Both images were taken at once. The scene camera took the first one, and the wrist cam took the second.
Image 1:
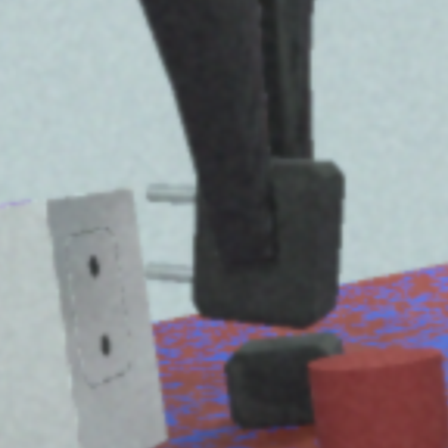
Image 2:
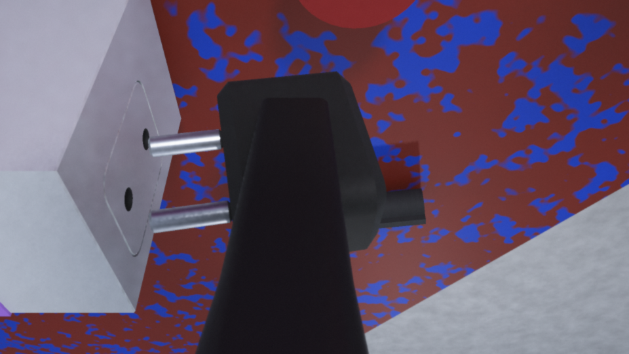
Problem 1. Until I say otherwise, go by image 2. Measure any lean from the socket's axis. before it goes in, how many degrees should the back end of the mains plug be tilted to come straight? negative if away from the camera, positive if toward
+9°

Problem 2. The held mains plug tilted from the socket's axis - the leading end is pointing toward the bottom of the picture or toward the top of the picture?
Down

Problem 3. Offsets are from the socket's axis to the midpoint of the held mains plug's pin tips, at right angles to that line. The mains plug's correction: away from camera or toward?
Away from the camera.

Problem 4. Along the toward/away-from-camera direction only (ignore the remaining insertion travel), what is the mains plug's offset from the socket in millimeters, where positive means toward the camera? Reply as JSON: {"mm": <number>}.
{"mm": 20}

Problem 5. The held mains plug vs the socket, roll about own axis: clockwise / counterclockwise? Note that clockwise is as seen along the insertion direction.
Counterclockwise

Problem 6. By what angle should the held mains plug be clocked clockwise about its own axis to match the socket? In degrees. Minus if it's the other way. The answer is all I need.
3
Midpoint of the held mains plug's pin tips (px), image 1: (147, 231)
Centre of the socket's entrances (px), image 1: (99, 306)
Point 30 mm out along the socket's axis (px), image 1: (221, 292)
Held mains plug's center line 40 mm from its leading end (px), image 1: (313, 244)
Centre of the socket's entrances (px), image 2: (137, 167)
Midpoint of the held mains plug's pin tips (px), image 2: (150, 182)
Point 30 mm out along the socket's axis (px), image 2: (263, 167)
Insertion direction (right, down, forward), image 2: [-1.00, 0.00, 0.00]
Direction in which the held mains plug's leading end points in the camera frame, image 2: [-0.98, 0.13, -0.16]
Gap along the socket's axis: 9 mm
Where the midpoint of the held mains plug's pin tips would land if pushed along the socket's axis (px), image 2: (104, 182)
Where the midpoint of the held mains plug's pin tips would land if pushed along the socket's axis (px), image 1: (112, 236)

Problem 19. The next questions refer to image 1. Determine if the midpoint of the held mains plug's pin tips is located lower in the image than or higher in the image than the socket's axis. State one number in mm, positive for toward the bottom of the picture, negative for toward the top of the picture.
-16

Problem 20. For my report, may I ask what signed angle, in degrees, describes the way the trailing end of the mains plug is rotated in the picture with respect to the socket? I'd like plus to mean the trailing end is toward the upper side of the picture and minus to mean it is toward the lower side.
-12°

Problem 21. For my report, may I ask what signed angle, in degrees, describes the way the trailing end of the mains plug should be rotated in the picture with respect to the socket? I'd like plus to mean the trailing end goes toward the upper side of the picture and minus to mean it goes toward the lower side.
+12°
